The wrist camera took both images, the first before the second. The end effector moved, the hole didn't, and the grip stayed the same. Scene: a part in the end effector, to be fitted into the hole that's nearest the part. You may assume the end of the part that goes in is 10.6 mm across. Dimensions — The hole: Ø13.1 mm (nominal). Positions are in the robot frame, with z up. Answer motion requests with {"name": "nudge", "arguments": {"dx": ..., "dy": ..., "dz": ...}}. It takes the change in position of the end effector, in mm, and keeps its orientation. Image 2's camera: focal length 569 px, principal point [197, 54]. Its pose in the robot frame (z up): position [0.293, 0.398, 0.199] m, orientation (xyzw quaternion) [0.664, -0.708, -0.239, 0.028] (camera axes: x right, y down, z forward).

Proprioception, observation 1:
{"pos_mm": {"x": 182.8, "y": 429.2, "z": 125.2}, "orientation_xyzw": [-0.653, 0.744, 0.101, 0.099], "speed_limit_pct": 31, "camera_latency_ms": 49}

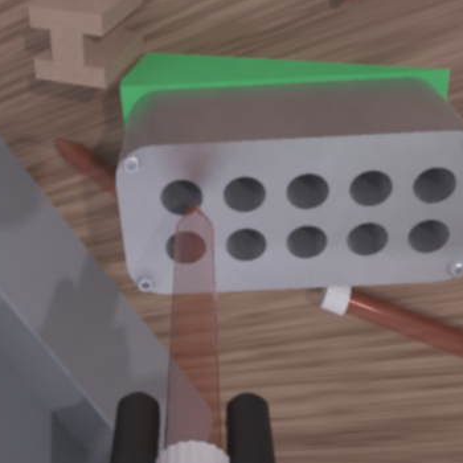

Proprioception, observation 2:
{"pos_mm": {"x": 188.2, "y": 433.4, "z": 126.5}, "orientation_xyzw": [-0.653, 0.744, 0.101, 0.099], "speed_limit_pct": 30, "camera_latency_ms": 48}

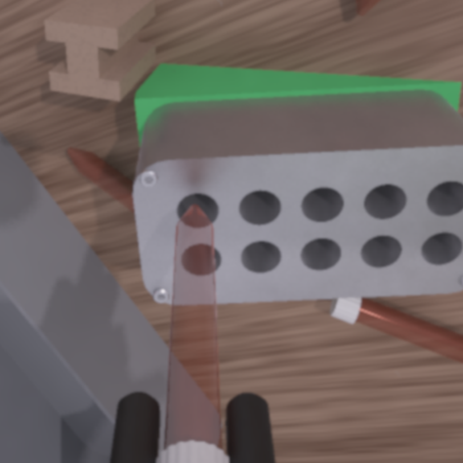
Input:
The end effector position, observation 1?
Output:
{"x": 182.8, "y": 429.2, "z": 125.2}
